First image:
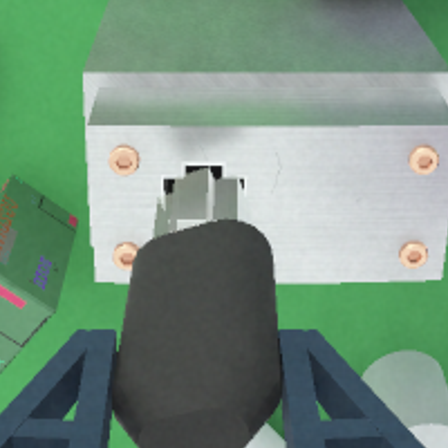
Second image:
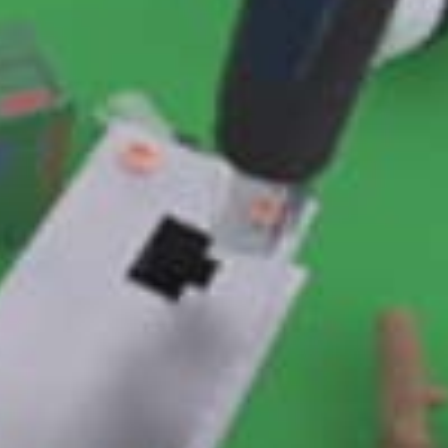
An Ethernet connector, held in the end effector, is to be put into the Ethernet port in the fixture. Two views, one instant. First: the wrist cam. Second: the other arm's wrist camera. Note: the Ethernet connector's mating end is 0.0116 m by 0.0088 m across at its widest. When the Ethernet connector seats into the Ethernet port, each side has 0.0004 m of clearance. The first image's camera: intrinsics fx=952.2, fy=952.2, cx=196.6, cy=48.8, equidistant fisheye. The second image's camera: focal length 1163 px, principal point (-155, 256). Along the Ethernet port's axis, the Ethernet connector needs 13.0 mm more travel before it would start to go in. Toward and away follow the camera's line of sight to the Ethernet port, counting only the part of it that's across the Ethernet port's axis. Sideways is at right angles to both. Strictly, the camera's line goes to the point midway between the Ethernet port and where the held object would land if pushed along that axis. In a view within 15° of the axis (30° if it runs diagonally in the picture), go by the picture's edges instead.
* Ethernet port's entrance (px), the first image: (203, 199)
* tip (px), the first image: (205, 203)
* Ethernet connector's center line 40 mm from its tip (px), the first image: (195, 393)
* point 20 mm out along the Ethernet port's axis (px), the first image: (203, 266)
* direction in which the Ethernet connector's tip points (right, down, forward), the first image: [0.03, -0.36, 0.93]
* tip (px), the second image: (241, 215)
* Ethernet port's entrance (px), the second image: (170, 257)
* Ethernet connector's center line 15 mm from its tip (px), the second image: (272, 123)
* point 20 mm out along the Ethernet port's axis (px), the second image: (206, 152)
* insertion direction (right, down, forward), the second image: [0.03, 0.58, 0.82]
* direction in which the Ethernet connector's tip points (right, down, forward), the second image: [0.05, 0.61, 0.79]
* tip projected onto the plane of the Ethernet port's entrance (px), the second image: (215, 279)
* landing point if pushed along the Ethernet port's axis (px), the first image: (205, 164)
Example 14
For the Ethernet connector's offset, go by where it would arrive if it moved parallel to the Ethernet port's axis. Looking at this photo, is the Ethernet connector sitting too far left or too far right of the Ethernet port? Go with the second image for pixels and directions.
It's sitting too far right.
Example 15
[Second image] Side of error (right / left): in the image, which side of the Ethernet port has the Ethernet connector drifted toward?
Right
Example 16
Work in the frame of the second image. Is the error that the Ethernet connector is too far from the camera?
No
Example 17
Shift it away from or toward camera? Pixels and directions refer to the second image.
Away
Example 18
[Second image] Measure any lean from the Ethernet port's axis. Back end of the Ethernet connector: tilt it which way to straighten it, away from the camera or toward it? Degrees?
Toward the camera, 2°
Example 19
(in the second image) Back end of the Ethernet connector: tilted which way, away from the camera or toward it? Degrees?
Away from the camera, 2°
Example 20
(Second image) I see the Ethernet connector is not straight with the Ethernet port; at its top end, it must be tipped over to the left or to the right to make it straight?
It must be tipped to the right.
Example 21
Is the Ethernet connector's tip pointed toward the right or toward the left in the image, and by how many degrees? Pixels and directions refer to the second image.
Toward the right, 2°
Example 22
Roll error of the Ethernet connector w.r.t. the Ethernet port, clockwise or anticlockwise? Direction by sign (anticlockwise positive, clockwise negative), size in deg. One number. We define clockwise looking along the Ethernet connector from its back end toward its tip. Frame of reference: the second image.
20
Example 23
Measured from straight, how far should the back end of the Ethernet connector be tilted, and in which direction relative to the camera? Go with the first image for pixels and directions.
2°, toward the camera
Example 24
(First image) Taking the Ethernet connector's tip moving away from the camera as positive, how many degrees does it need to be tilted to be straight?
2°
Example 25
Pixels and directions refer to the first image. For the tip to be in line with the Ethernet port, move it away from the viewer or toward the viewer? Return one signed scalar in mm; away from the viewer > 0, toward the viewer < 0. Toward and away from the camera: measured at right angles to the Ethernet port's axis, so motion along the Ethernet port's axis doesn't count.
6.0
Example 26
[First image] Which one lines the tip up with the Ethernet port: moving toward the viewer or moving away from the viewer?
away
